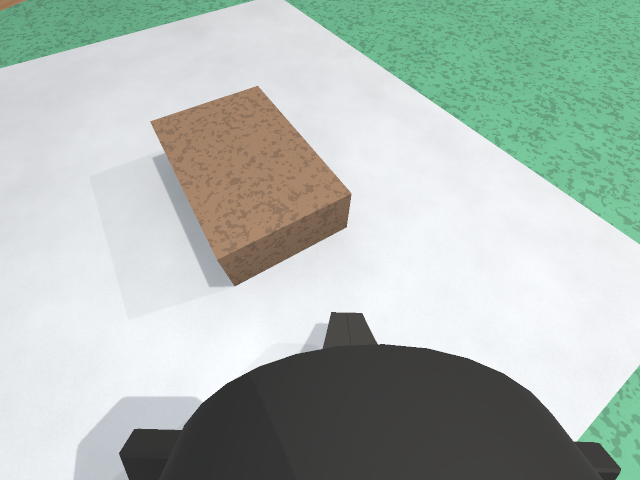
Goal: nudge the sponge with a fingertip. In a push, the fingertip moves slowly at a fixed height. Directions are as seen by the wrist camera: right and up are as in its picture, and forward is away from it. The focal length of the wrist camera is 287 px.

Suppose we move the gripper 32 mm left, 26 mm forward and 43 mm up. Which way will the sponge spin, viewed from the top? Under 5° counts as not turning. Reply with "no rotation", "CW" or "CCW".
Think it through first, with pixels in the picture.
The push goes from (346, 317) to (276, 217).
In the picture, it goes mostly up.
The center of mass is at (247, 174).
The push's line passes through the center of mass.
Pushing up, through the center of mass, slides it with almost no turn.
Answer: no rotation

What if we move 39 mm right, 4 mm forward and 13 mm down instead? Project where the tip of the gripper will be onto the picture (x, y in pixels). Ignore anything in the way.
(437, 345)

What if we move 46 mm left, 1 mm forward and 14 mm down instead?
(233, 351)
